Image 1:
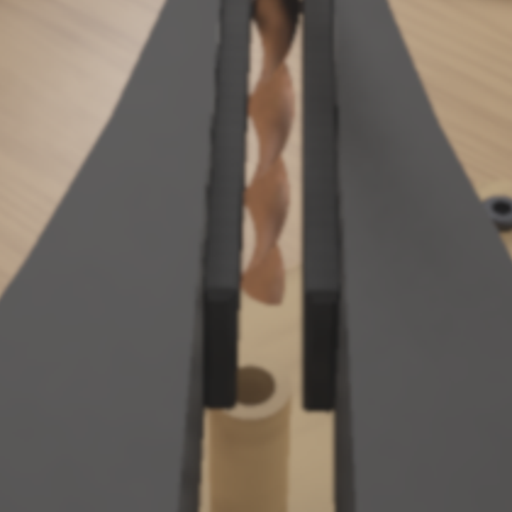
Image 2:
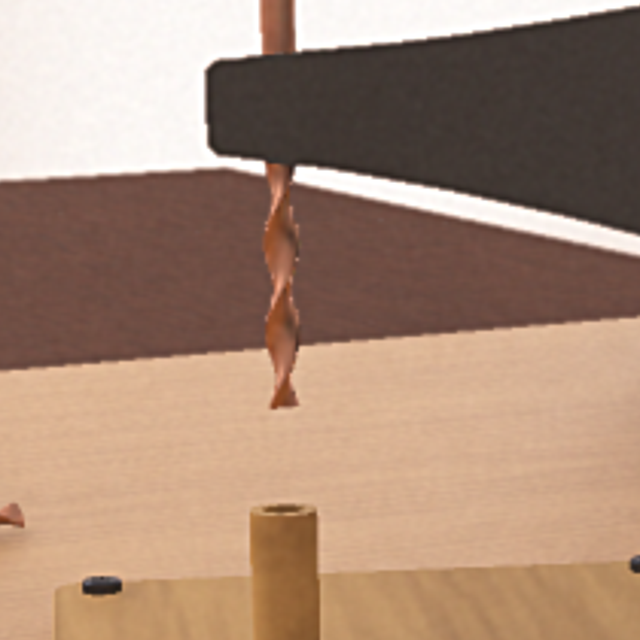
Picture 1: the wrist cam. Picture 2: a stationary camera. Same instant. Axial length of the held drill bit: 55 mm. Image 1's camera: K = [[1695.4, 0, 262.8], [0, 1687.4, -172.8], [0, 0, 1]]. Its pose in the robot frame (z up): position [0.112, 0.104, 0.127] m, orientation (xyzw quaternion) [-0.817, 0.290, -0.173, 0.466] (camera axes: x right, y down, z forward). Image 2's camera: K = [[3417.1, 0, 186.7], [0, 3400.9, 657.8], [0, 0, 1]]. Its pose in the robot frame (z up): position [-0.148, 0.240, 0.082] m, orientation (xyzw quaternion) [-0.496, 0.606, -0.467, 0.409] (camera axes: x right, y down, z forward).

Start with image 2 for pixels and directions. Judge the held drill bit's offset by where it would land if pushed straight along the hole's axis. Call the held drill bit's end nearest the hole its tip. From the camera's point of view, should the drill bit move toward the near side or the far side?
Toward the near side.
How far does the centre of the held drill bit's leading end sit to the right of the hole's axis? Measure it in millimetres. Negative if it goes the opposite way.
0
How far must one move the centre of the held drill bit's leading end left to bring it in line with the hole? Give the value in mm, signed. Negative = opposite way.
0
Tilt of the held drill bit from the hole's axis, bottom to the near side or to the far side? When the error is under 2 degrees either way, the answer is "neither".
neither
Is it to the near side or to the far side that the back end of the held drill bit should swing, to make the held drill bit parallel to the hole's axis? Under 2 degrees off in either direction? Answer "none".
none
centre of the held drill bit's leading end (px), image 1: [262, 295]
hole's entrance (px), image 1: [250, 385]
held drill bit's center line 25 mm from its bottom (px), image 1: [274, 36]
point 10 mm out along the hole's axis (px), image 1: [251, 295]
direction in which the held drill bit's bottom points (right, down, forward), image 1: [-0.03, 0.86, 0.50]
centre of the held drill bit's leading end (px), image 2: [284, 407]
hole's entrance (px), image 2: [283, 509]
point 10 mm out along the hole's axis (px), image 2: [280, 407]
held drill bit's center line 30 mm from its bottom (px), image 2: [279, 93]
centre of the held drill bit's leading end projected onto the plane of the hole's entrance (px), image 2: [286, 507]
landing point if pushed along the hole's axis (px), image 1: [260, 384]
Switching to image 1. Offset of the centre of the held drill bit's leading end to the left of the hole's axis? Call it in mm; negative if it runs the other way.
-1
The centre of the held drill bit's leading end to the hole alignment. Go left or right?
left
